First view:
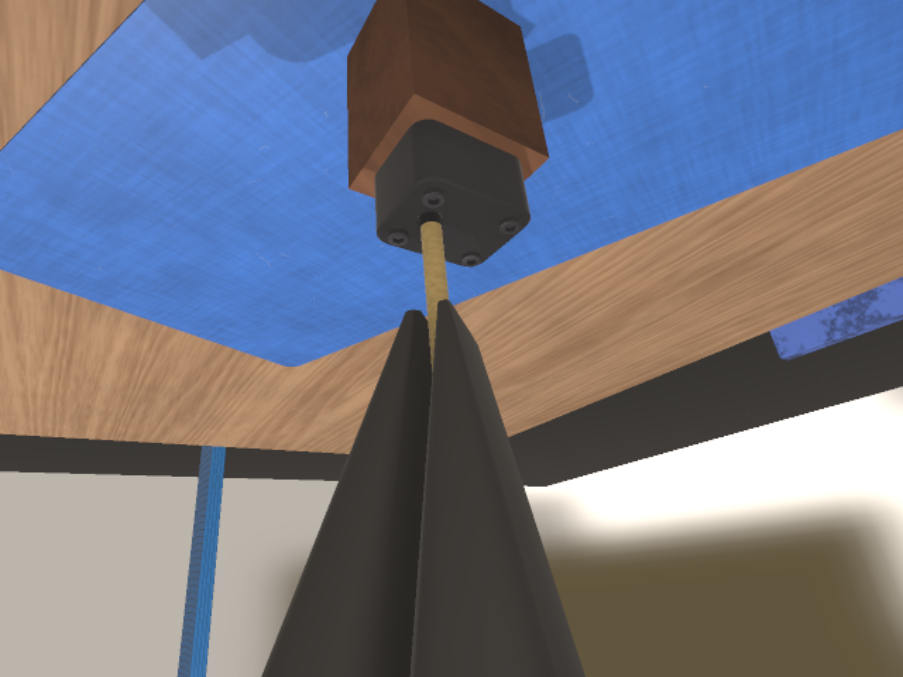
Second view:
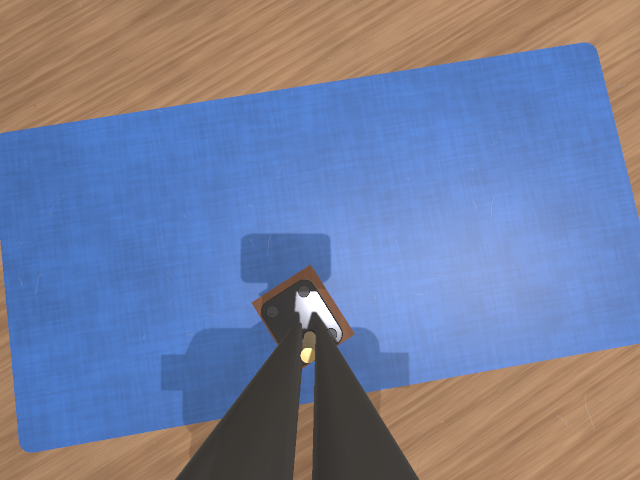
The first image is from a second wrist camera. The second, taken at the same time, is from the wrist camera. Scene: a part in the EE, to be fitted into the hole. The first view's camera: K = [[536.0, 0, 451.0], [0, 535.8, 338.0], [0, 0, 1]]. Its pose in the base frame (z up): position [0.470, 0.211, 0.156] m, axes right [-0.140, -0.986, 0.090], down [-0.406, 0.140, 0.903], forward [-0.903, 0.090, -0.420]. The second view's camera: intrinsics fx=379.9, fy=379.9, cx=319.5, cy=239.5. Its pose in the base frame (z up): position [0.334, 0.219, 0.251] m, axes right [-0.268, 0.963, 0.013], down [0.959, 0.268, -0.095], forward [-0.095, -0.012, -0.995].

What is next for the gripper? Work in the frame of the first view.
It's lined up and straight, so guide it straight in.
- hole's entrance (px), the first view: (429, 220)
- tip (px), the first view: (431, 228)
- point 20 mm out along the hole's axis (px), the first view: (436, 289)
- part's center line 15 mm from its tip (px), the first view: (435, 279)
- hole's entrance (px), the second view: (310, 336)
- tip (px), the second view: (309, 337)
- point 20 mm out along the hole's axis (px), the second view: (309, 344)
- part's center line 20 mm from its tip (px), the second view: (309, 345)
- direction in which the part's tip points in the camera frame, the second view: [-0.01, 0.09, 1.00]
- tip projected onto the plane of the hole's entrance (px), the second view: (309, 336)
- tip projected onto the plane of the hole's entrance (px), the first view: (430, 220)
